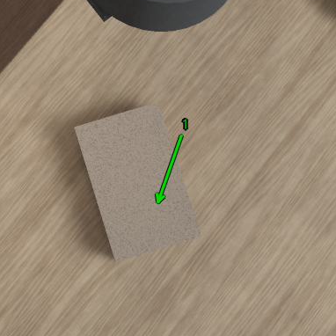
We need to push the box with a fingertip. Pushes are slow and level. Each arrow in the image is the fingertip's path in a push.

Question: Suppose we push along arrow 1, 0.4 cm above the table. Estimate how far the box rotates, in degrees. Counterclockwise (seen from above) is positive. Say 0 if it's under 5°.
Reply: -16
